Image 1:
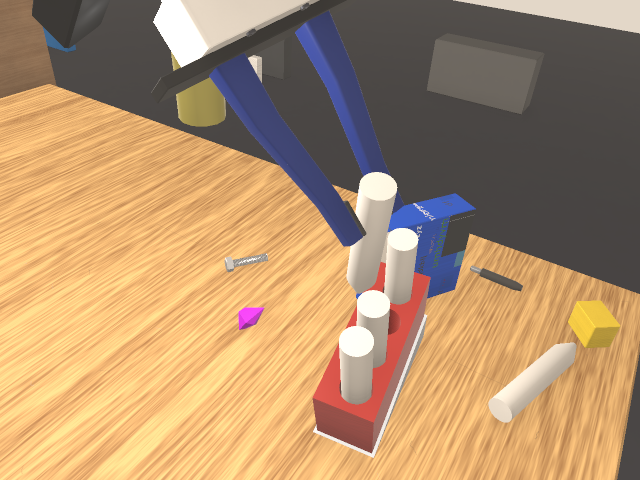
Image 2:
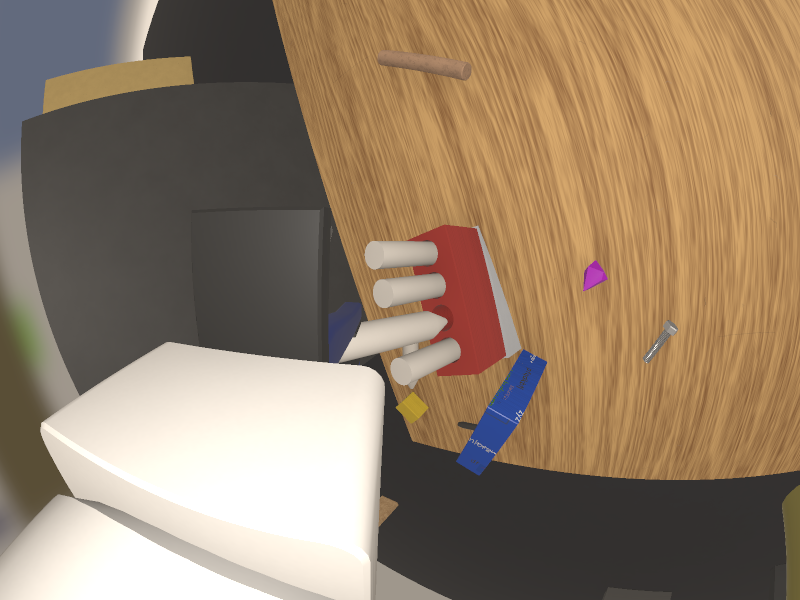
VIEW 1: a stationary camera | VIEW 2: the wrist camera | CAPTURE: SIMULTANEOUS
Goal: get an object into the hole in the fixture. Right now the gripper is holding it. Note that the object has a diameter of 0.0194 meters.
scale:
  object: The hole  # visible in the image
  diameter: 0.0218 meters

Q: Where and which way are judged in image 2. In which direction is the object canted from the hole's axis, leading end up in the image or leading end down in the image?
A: down

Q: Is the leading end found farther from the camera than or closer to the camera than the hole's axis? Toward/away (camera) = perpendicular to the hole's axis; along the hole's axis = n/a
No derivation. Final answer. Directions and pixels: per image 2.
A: closer

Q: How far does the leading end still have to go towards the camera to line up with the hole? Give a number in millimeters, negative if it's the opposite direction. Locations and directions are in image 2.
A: -19.6

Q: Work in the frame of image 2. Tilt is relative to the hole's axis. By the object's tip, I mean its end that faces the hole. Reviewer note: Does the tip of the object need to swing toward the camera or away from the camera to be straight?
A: The tip needs to swing 6.3° away from the camera.

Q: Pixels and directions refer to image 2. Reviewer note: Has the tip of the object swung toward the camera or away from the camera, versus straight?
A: The tip has swung 6.3° toward the camera.

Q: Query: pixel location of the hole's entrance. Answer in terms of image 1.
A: (385, 321)

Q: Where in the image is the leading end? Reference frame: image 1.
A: (359, 290)

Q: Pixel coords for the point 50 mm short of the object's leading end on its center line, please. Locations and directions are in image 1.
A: (366, 247)

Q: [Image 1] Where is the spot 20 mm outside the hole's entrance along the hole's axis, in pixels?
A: (386, 304)

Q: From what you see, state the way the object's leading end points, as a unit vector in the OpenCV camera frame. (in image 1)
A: [-0.04, 0.58, 0.81]

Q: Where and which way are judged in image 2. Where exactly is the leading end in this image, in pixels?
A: (444, 321)

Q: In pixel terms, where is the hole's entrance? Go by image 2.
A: (442, 318)

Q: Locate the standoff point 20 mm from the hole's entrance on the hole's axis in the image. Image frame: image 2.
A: (426, 322)

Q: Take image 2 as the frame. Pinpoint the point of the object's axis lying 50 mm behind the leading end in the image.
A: (388, 333)

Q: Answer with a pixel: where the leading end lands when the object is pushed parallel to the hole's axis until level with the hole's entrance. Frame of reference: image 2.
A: (462, 315)

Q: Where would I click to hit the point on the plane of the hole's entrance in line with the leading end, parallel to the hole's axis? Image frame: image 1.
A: (358, 310)
